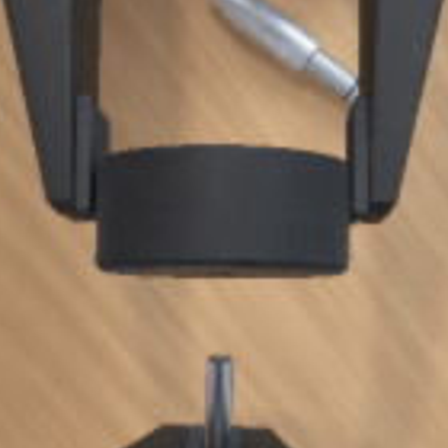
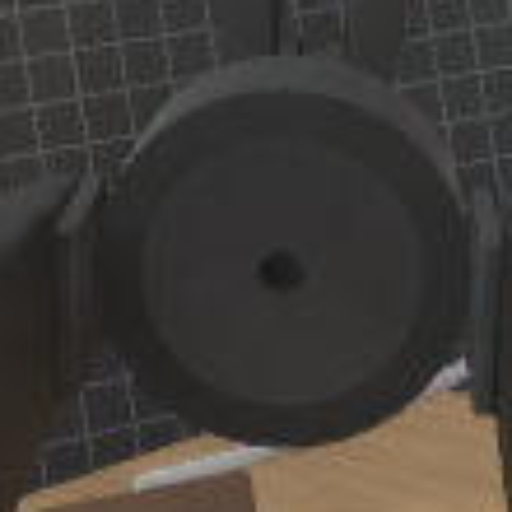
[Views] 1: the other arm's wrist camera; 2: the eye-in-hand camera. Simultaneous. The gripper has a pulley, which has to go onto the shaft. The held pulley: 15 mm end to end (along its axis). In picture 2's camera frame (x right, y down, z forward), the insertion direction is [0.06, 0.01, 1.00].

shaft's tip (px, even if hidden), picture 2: (299, 194)
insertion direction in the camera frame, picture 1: [-0.03, 0.99, 0.16]
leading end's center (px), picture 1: (222, 273)
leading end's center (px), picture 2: (291, 220)
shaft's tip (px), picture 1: (220, 355)
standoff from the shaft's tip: 11.7 mm
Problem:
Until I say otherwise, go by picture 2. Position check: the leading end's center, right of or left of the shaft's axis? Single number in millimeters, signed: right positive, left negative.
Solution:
0.0
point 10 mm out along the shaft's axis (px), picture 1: (222, 286)
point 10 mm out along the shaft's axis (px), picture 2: (292, 206)
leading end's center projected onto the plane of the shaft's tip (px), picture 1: (220, 353)
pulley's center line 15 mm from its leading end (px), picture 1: (223, 168)
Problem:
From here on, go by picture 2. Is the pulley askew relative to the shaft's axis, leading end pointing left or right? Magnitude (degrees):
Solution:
left, 1.3°
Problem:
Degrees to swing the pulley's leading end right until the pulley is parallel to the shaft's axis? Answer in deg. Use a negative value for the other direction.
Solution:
1.3
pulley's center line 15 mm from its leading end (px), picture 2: (282, 272)
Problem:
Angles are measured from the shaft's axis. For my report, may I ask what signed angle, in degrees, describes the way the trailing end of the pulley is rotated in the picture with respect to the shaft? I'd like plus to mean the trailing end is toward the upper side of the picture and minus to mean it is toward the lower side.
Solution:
-11.3°
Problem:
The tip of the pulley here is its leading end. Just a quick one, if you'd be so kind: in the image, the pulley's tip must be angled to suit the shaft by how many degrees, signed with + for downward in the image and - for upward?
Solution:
+11.3°
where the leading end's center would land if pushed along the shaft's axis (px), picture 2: (299, 206)
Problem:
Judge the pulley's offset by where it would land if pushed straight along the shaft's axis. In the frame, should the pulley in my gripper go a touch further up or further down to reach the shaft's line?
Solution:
up
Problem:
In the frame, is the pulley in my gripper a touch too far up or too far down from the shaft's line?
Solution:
down
